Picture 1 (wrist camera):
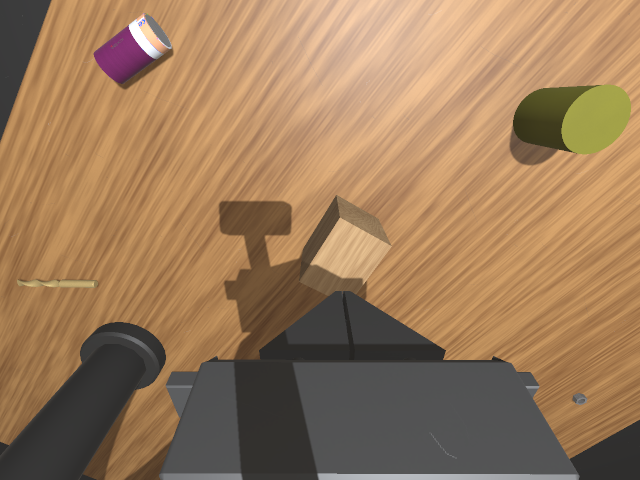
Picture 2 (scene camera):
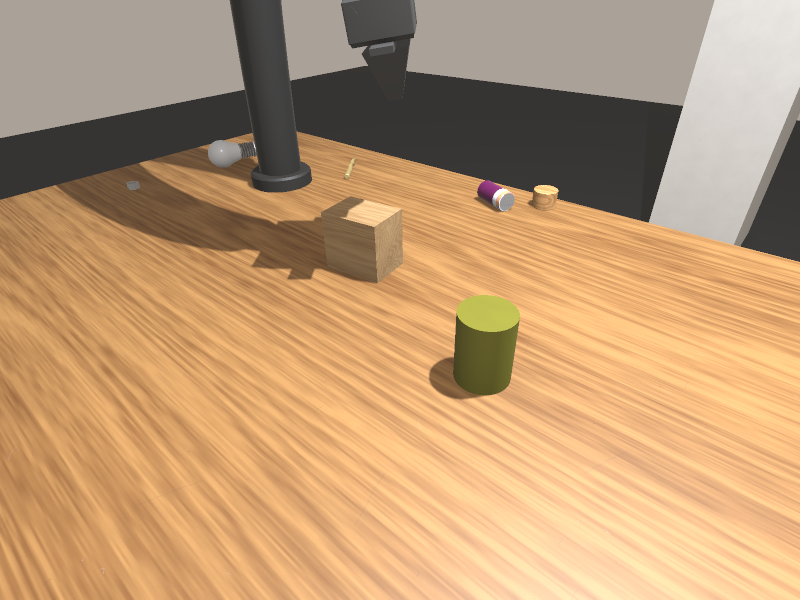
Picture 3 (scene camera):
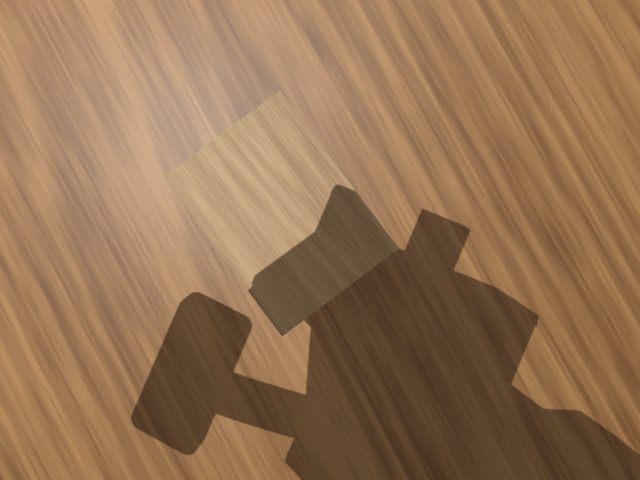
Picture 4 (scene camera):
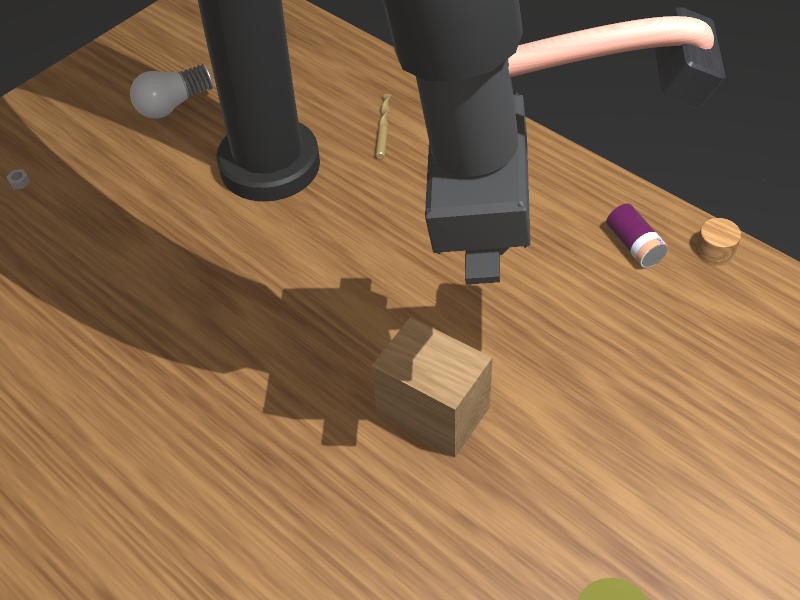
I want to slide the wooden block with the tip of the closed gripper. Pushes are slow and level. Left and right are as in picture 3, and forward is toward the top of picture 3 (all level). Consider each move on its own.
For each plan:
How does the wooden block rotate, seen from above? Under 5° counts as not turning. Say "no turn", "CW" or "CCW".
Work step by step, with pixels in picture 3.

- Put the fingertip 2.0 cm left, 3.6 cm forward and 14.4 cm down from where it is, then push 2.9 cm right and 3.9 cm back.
Center of mass: [287, 219]
Path: [152, 120] to [221, 211]
Looking along the push, its line passes 2.1 cm right of the center of mass.
Pushing on the right turns it counterclockwise.
Answer: CCW

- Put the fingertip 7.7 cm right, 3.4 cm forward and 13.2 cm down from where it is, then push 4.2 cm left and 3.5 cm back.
Center of mass: [287, 219]
Path: [385, 116] to [279, 205]
Looking along the push, its line passes 0.6 cm right of the center of mass.
Pushing on the right turns it counterclockwise.
Answer: CCW
